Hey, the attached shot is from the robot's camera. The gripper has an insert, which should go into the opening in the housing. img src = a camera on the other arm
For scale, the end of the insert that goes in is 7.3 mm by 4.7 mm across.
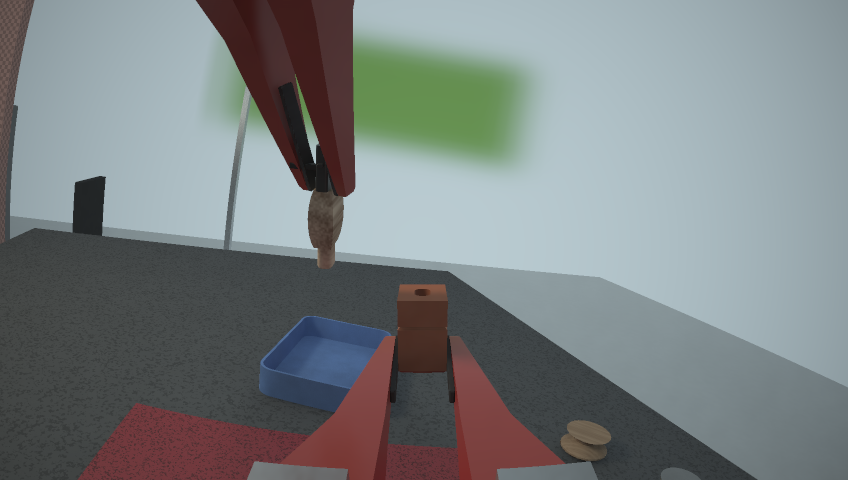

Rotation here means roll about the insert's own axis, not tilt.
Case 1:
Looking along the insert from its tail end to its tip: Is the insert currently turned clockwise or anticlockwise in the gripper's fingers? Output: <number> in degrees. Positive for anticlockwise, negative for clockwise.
29
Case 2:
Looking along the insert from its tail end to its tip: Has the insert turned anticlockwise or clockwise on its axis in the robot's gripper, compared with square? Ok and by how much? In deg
anticlockwise, 29 deg
